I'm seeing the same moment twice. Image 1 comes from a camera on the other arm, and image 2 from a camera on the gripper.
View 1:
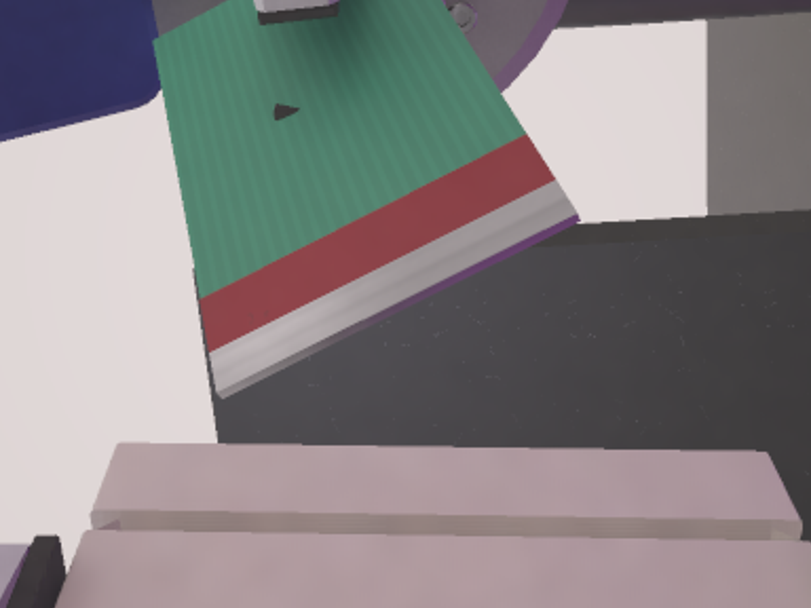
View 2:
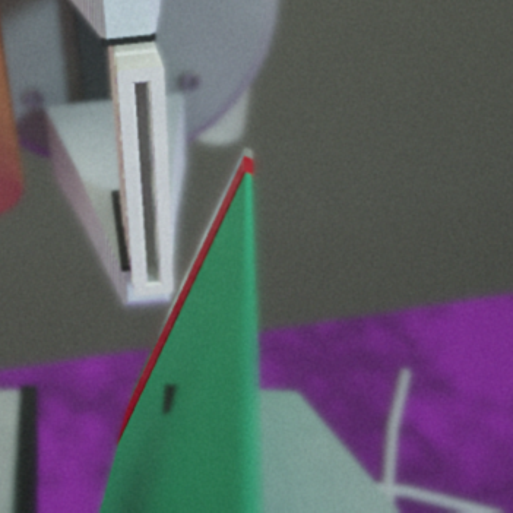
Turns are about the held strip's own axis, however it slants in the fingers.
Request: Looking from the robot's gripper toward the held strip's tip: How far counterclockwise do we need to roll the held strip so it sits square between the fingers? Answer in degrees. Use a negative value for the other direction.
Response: 20
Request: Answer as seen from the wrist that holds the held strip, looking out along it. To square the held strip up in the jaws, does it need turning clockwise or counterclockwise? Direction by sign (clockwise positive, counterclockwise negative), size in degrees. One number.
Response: -20
